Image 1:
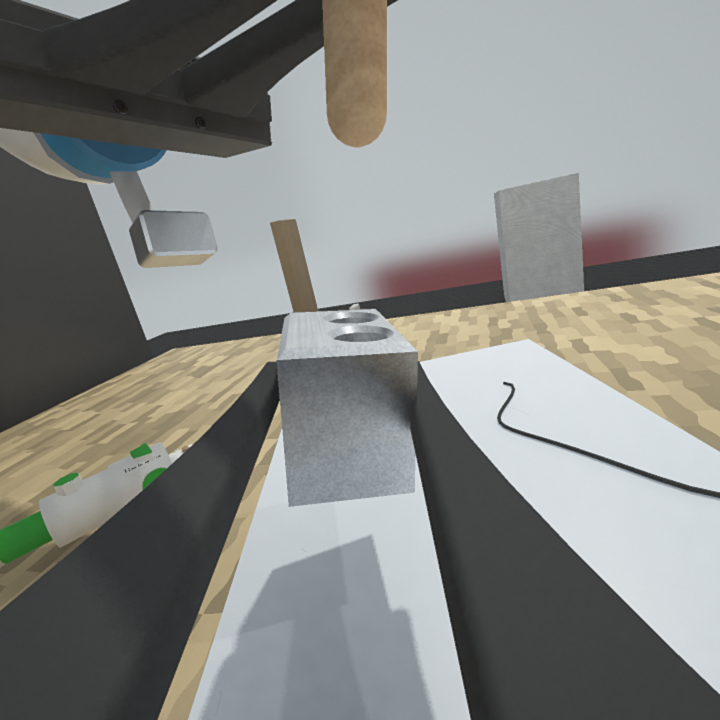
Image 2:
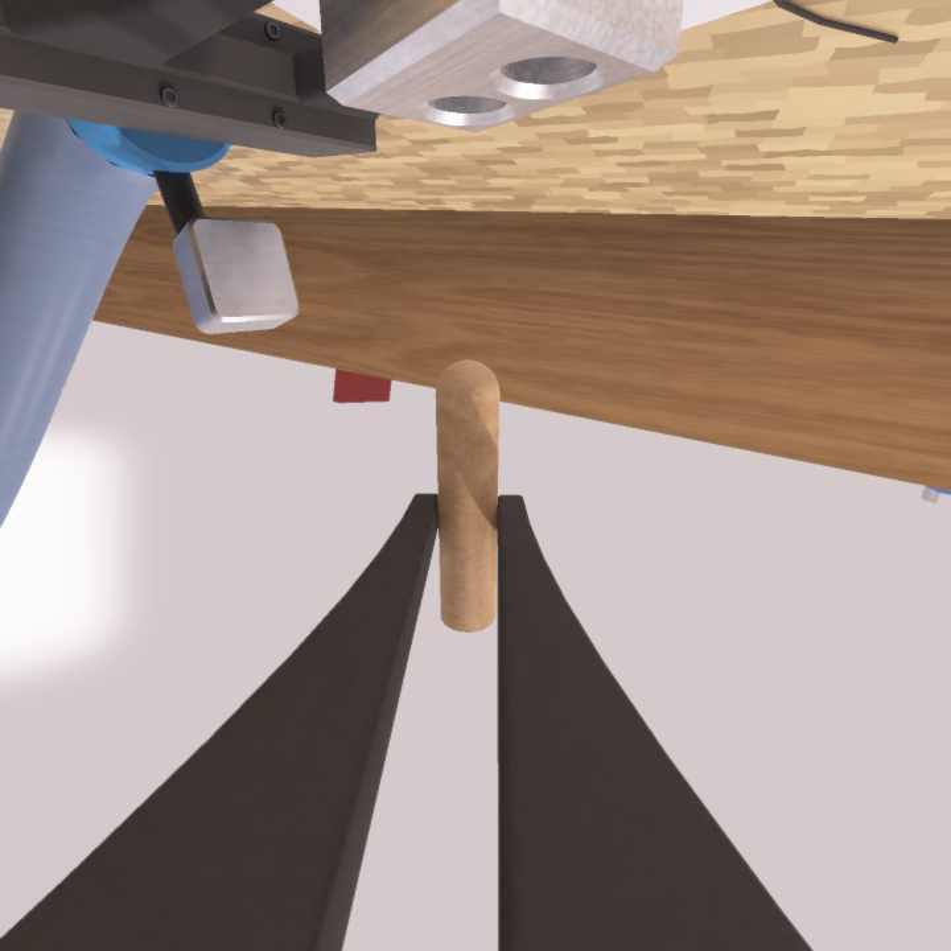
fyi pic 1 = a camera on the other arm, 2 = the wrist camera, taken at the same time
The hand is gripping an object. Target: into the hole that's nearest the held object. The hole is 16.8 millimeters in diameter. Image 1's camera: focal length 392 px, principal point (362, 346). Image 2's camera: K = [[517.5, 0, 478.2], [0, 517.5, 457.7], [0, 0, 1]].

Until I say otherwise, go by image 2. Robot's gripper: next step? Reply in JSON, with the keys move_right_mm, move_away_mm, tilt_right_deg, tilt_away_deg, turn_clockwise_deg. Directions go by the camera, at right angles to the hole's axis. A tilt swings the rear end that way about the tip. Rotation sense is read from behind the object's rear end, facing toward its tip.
{"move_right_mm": 0.0, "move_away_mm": -0.1, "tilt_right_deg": 0, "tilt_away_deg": 0, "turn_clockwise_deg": 0}
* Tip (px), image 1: (357, 146)
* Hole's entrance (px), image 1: (360, 333)
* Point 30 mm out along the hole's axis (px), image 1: (358, 230)
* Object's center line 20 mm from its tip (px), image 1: (355, 59)
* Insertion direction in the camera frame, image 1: [0.02, 0.96, 0.28]
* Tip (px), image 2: (467, 360)
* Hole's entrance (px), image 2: (467, 112)
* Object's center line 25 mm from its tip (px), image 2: (467, 458)
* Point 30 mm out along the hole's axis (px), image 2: (467, 265)
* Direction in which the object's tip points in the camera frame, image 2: [0.00, -0.94, -0.33]
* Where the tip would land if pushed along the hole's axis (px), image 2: (467, 112)
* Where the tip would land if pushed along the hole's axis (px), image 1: (360, 333)
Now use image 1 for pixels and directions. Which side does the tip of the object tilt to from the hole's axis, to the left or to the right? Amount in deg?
0°
